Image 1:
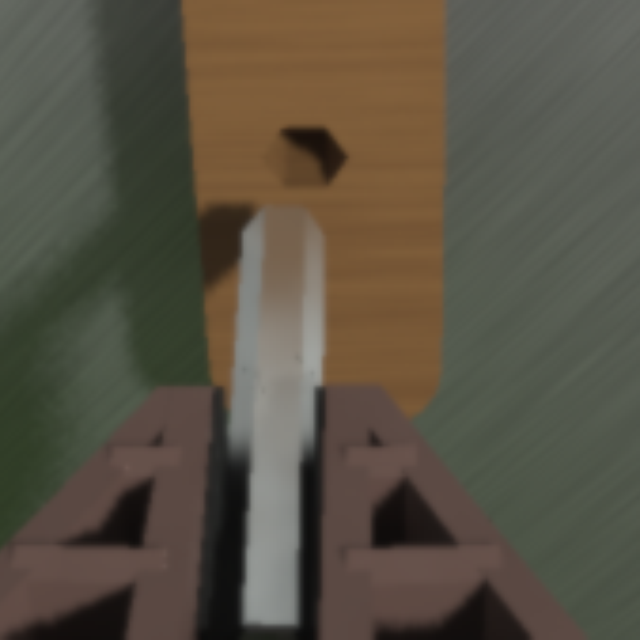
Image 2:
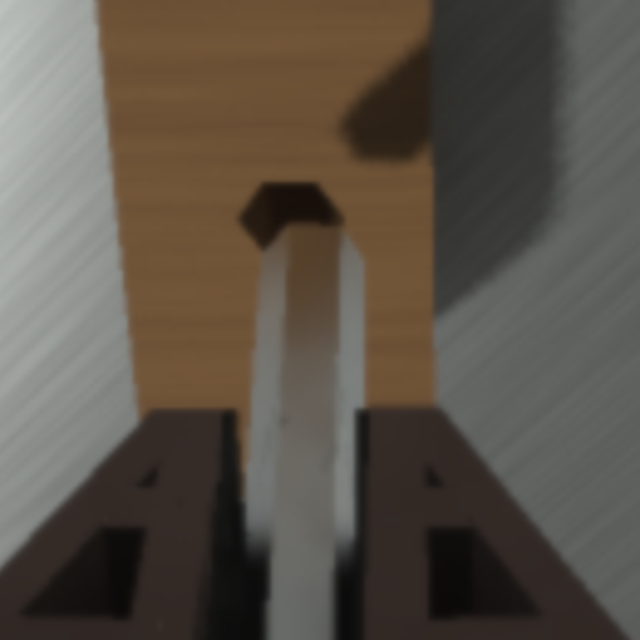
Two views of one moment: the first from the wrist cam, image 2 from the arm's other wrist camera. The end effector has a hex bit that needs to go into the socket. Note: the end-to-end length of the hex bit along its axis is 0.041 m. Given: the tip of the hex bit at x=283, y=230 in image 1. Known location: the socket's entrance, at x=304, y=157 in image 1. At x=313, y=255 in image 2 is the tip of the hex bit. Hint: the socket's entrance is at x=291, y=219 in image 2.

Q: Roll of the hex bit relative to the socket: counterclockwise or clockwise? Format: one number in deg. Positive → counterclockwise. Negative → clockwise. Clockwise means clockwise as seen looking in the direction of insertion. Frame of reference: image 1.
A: -5

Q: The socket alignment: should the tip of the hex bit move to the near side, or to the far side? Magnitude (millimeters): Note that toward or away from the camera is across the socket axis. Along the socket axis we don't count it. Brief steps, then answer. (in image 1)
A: Image 1: tip at x=283, y=230, socket at x=304, y=157
Image 2: tip at x=313, y=255, socket at x=291, y=219
Let g be the gap along the axis, d the offset away from image 1's camera, and s the offset to the right in image 1
s ≈ -1.4 mm
In image 1 it looks 5.5 mm out along the axis: 0.59 g + 0.81 d + 0.01 s = 5.5
In image 2 it looks 2.0 mm out along the axis: 0.63 g - 0.78 d + 0.02 s = 2.0
Solving: g = 6.1 mm, d = 2.3 mm
=> Near side, 2.3 mm

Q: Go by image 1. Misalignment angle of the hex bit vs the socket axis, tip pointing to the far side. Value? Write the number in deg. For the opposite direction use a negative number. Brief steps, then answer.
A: If it were straight, the hex bit would be seen about 38° from end-on
It's seen about 38° from end-on
Its back end leans 38 - 38 = 0°
=> 0

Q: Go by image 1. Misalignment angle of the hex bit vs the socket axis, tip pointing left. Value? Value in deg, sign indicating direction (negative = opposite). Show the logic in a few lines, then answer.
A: Tip at x=283, y=230
30 mm back along its center line: x=272, y=523
If it were straight, that would be at x=272, y=523
The difference has a component of 0.0 px left
At about 16.26 px/mm, that's 0.0 / 16.26 = 0.0 mm
Its back end leans asin(0.0 / 30) = 0° that way
=> 0
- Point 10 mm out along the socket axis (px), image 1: x=302, y=238
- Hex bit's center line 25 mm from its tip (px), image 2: x=301, y=563
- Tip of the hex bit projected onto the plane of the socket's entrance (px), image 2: x=315, y=190
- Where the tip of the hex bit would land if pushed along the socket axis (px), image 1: x=285, y=181

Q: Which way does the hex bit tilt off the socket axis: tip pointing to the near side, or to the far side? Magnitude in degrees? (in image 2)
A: 0°
